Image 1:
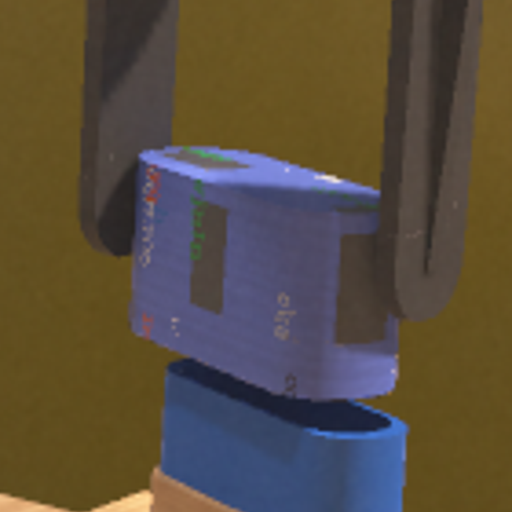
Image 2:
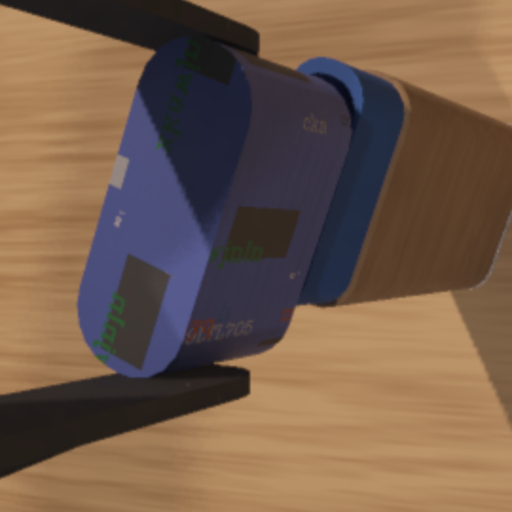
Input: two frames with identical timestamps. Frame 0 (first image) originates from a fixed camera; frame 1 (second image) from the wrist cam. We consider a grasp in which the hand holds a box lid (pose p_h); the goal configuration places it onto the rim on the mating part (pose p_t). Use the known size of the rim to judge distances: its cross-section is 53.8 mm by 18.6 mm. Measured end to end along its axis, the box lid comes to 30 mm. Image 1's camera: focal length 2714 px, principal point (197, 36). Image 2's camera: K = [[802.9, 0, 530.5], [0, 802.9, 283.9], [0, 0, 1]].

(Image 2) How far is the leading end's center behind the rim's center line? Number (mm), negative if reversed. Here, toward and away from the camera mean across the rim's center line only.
2

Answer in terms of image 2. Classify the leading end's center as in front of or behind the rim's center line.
Behind

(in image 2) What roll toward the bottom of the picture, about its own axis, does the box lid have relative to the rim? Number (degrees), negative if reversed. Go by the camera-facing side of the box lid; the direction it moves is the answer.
1

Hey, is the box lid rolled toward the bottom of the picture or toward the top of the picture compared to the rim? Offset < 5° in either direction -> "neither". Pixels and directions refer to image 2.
neither

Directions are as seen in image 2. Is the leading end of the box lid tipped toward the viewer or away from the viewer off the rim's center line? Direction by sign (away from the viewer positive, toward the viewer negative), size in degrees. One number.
0

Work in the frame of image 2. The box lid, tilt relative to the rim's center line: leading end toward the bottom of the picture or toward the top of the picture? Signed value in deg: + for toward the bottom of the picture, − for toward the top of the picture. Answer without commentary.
0

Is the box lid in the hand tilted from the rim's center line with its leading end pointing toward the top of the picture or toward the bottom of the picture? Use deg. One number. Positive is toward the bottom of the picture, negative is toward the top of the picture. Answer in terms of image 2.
0

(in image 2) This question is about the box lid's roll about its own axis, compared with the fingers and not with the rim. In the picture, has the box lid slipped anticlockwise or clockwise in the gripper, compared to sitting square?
clockwise
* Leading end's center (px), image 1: (257, 355)
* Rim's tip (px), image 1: (282, 395)
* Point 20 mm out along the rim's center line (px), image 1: (290, 277)
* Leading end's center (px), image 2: (272, 217)
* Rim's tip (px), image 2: (296, 185)
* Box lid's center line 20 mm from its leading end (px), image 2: (203, 213)
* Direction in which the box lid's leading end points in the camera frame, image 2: [0.32, -0.05, 0.95]
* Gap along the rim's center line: 5 mm
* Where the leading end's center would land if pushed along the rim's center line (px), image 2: (287, 217)
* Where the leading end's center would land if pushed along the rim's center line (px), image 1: (256, 385)
